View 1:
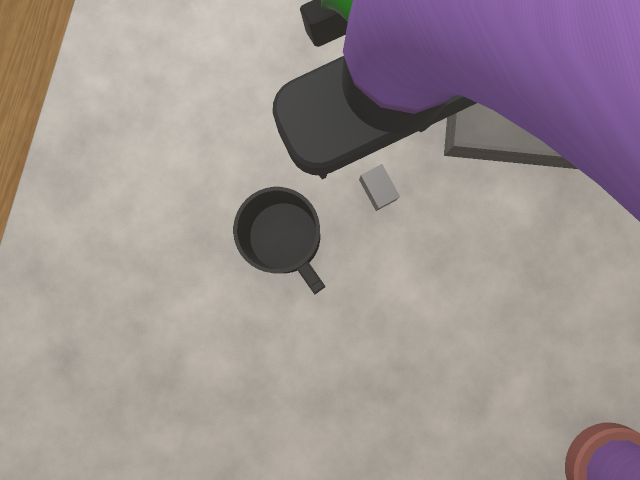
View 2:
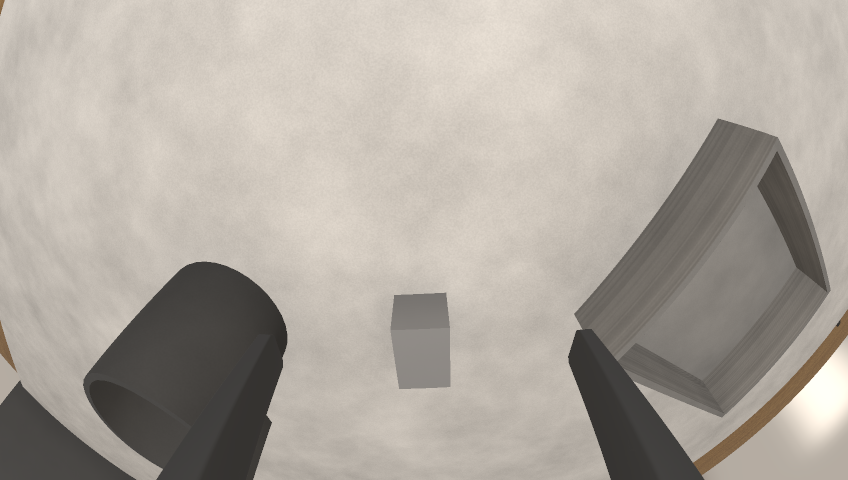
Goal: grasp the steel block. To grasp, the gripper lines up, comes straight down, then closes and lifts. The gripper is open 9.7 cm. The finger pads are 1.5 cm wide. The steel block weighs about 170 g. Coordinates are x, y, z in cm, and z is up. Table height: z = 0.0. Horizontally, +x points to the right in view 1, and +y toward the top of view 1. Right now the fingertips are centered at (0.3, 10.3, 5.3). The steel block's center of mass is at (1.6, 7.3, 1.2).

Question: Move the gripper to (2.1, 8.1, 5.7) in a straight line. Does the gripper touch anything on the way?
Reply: No
